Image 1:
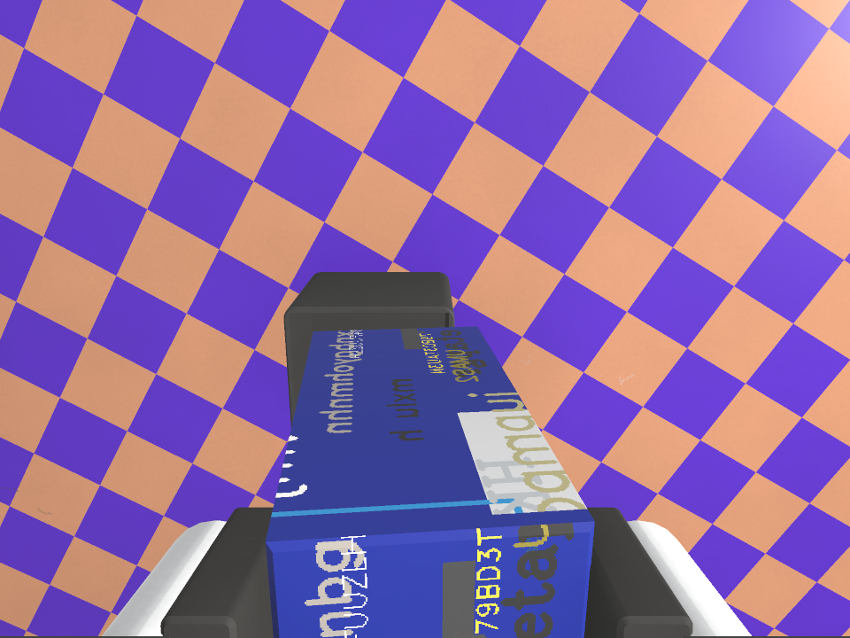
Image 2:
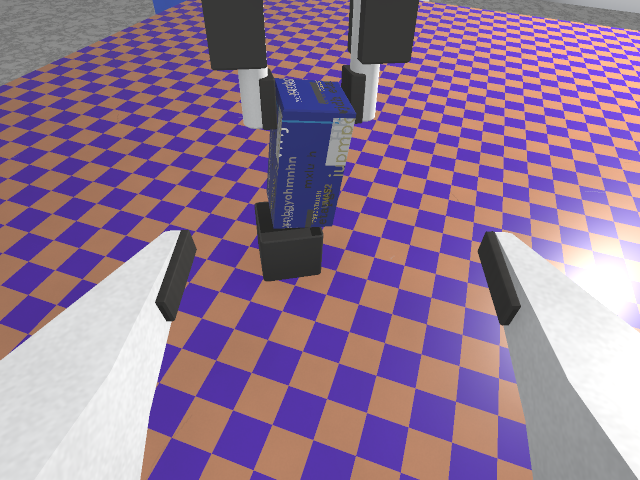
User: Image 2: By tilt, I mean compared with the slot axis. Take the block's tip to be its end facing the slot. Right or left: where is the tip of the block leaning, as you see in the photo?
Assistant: left
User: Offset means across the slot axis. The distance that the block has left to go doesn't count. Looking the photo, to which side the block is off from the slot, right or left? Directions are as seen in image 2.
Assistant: Right
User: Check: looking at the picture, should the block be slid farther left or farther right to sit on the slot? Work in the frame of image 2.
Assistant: Farther left
